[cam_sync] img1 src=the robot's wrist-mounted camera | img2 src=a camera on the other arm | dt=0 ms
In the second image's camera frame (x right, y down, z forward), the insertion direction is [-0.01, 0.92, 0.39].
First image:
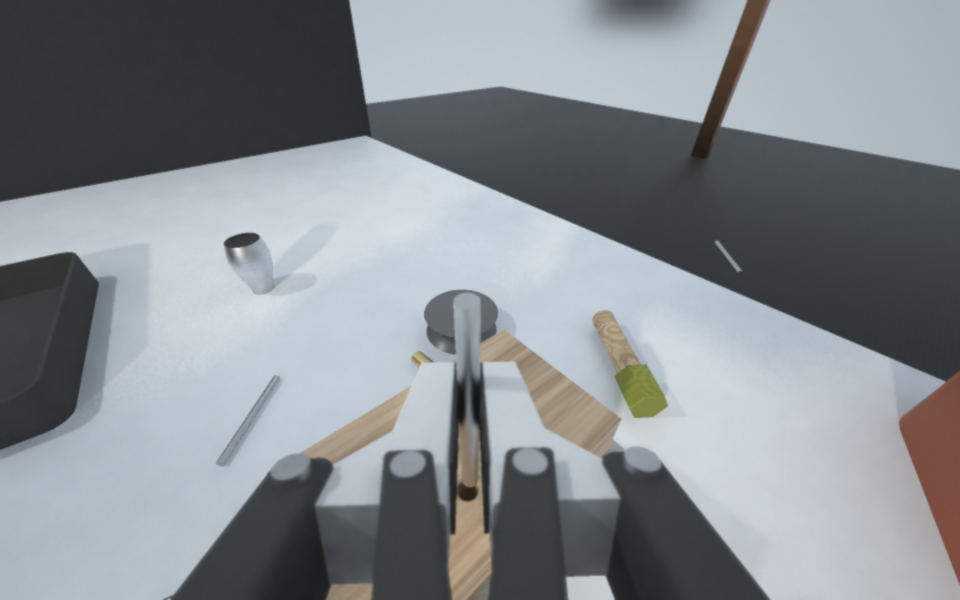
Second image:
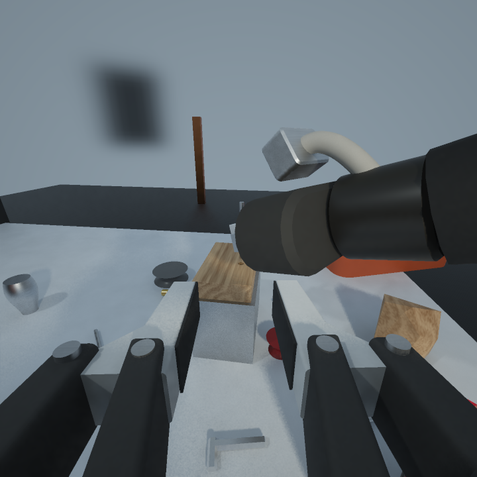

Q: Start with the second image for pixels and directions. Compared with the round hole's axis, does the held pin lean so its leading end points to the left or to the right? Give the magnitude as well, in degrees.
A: 0 degrees
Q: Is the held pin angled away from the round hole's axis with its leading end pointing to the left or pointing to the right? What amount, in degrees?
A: 0 degrees
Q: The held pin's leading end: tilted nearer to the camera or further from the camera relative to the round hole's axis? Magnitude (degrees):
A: 0 degrees
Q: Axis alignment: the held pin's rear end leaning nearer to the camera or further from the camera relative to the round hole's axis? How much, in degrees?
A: 0 degrees
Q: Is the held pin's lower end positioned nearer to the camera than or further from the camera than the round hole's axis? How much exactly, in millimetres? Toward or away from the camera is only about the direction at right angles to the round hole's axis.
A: 0.4 mm further
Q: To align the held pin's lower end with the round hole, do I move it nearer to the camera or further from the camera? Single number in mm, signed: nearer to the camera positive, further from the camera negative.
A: 0.4
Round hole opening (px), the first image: [468, 489]
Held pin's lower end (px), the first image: [470, 478]
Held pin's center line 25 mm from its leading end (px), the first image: [469, 426]
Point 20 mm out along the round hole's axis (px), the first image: [467, 452]
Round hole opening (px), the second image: [241, 263]
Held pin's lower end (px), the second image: [241, 258]
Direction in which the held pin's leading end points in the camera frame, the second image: [-0.01, 0.92, 0.39]
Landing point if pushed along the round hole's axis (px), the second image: [241, 263]
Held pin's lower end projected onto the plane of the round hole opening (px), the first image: [470, 489]
